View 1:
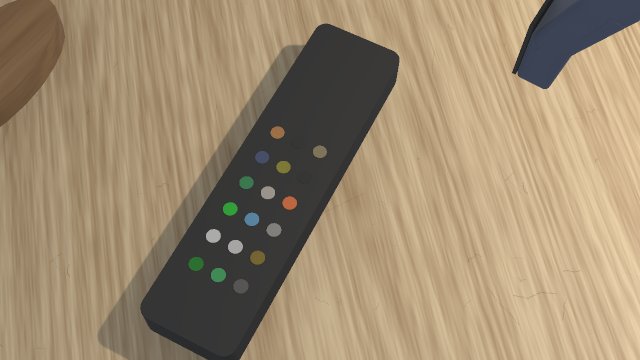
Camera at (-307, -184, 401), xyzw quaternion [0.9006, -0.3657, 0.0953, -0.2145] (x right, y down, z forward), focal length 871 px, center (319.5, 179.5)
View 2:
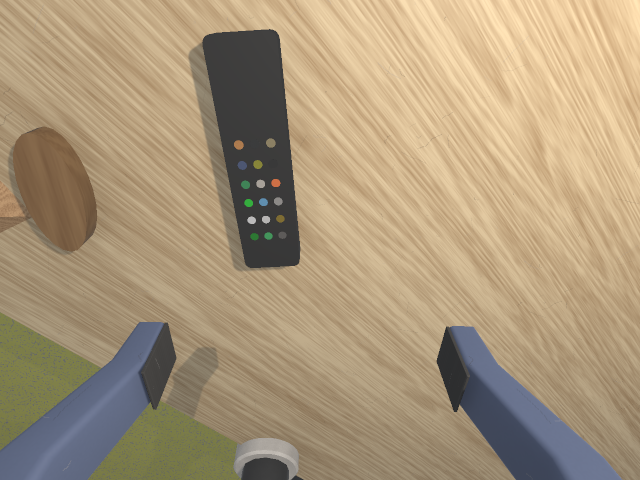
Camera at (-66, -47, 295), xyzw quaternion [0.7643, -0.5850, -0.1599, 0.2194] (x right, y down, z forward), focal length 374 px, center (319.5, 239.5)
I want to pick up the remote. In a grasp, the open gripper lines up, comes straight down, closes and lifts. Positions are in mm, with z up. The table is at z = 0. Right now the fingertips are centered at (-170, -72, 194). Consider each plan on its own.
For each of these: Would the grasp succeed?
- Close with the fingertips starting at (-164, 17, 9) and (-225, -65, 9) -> No.
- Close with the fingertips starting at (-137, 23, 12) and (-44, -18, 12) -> No.
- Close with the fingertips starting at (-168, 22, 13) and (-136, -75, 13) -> Yes.
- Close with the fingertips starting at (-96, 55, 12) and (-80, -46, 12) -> No.
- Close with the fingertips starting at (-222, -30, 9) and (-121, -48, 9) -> No.
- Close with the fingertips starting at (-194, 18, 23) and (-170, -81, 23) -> No.
